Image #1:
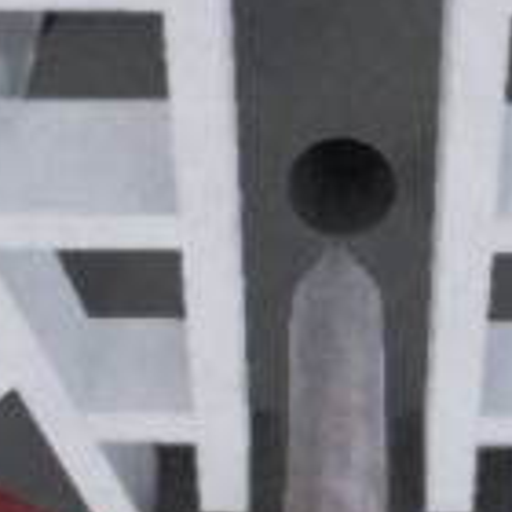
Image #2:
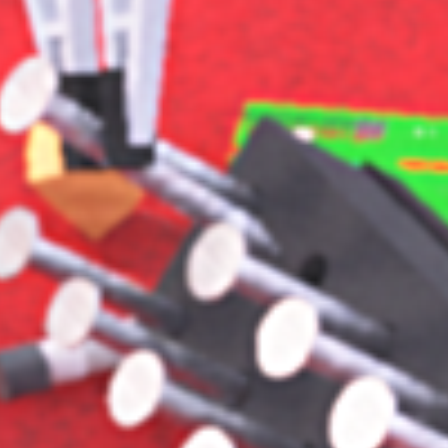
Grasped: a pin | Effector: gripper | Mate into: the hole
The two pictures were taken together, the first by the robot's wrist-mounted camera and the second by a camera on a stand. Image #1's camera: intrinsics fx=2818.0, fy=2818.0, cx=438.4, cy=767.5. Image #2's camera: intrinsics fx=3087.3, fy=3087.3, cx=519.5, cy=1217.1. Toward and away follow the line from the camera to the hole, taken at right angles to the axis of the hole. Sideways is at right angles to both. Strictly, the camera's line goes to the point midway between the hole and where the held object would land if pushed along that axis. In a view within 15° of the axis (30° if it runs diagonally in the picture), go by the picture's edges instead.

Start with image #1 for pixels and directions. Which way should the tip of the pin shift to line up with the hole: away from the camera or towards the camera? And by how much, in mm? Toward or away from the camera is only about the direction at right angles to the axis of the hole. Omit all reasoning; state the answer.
0.0 mm
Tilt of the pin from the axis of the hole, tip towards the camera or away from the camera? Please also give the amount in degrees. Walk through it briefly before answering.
Tip at [337, 248]
30 mm back along its center line: [336, 465]
If it were straight, that would be at [327, 495]
The difference has a component of 29.7 px towards the camera
At about 14.01 px/mm, that's 29.7 / 14.01 = 2.1 mm
Its back end leans asin(2.1 / 30) = 4° that way, so its tip points away from the camera
Final answer: away, 4°
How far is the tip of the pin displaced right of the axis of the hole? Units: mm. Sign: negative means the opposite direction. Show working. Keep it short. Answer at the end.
Tip at [337, 248], hole at [341, 187]
Gap along the axis ≈ 8.7 mm
Pushed straight in, it lands at [339, 187]
Its miss has a component of 2.0 px left
Scale that way ≈ 14.21 px/mm
Offset = 2.0 / 14.21 = 0.1 mm
Final answer: -0.1
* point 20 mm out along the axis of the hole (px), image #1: [336, 334]
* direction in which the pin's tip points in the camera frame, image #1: [-0.03, -0.58, 0.81]
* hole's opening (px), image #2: [312, 273]
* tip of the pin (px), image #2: [279, 256]
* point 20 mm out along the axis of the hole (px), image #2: [237, 234]
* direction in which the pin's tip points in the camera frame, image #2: [0.62, 0.20, 0.76]
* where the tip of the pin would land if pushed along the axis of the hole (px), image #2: [312, 273]
